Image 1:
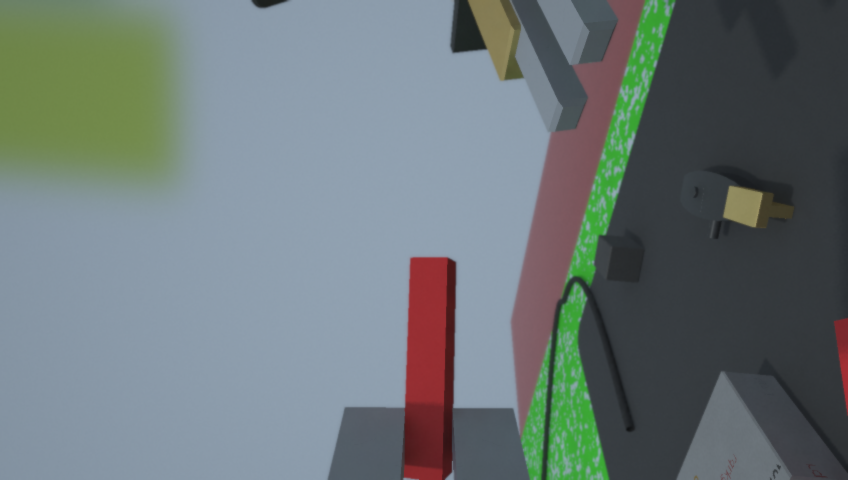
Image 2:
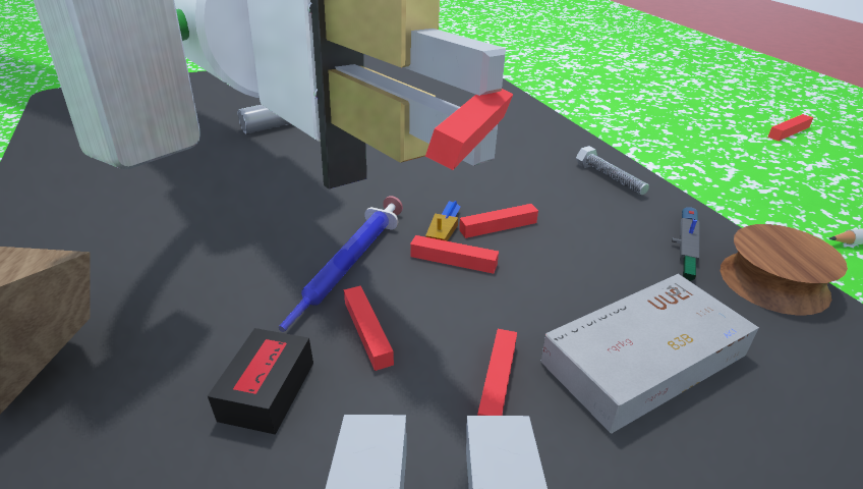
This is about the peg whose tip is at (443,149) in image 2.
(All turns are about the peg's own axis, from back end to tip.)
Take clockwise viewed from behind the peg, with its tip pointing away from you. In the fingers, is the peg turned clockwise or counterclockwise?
Counterclockwise

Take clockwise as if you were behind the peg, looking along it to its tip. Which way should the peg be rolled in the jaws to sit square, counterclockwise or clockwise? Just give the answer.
Clockwise

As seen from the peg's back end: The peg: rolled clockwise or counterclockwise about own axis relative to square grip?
Counterclockwise

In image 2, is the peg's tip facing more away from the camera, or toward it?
Toward
